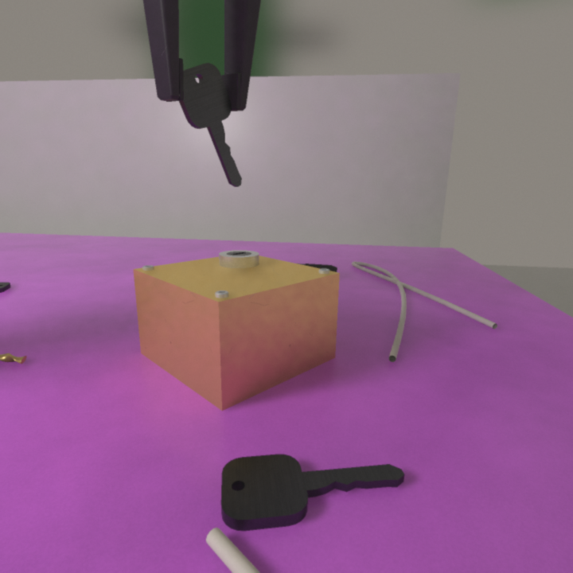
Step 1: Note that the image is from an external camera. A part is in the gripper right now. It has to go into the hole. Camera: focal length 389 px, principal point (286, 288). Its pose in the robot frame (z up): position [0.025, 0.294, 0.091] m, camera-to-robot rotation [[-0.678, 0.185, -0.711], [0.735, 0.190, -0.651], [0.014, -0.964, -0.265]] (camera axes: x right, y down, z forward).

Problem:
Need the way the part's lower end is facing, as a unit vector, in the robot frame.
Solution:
[-0.40, 0.06, -0.91]

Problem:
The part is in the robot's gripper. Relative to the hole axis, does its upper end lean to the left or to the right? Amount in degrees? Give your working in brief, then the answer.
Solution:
Lower end at (238, 186)
50 mm back along its center line: (198, 82)
If it were straight, that would be at (236, 79)
The difference has a component of 36.8 px to the left
At about 2.15 px/mm, that's 36.8 / 2.15 = 17.1 mm
Its upper end leans asin(17.1 / 50) = 20° that way, so its lower end points to the right
Answer: left, 20°

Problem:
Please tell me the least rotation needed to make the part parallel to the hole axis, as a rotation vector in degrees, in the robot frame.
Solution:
[-3, -24, 0]

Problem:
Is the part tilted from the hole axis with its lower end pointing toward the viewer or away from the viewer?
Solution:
away

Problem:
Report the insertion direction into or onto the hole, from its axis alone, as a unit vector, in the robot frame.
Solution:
[0.00, 0.00, -1.00]

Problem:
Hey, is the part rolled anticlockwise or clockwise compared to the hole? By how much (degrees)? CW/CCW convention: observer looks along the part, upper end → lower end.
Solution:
Hard to tell from this view: probably between 22° clockwise and 10° anticlockwise. A closer look or another angle would help.
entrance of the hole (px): (239, 253)
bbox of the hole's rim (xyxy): [231, 252, 247, 254]
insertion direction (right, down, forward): [-0.01, 0.96, 0.27]
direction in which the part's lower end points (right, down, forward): [0.30, 0.82, 0.49]
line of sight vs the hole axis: 80°
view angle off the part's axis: 77°

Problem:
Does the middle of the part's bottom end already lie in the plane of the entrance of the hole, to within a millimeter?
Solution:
no
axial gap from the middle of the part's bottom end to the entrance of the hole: 35.5 mm
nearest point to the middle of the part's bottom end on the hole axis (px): (237, 186)
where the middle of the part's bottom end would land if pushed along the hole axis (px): (239, 253)
